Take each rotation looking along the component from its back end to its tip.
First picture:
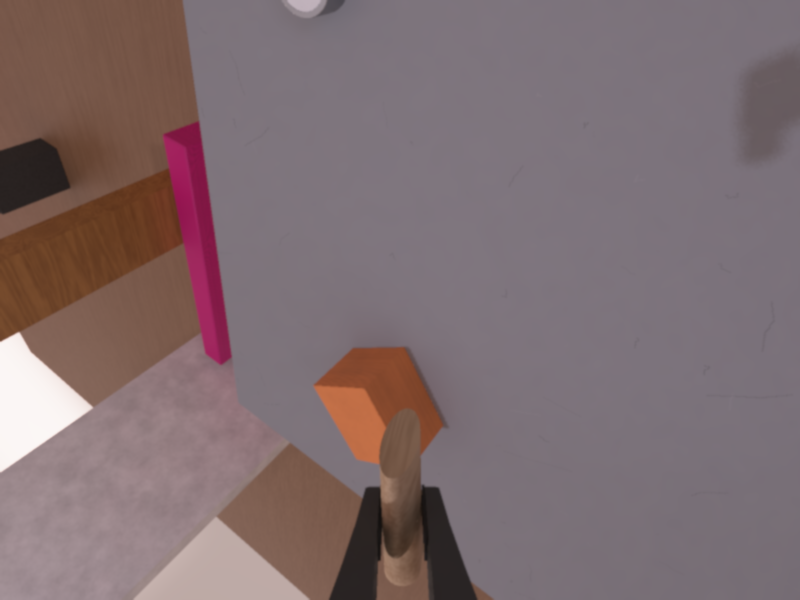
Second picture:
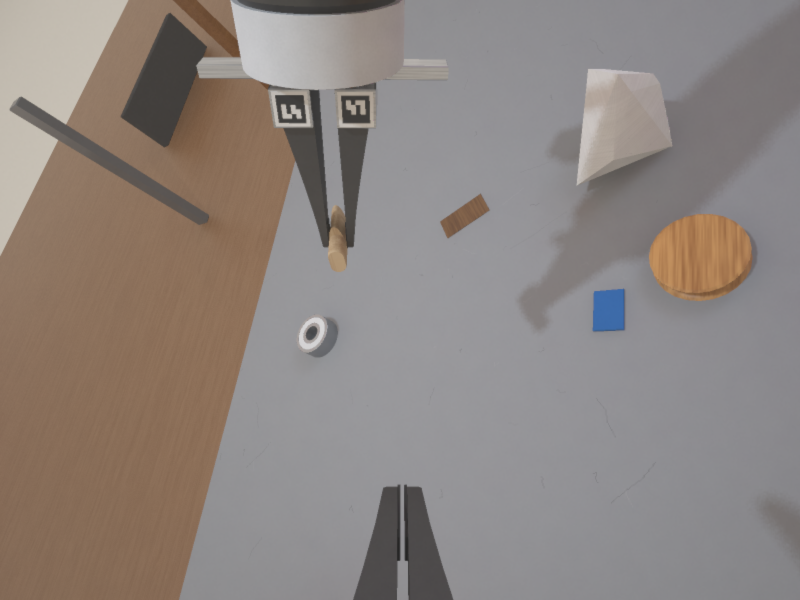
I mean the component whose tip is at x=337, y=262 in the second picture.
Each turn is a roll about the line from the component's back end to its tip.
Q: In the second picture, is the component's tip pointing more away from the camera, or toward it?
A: Toward
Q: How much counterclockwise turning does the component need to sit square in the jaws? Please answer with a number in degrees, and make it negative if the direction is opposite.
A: +9
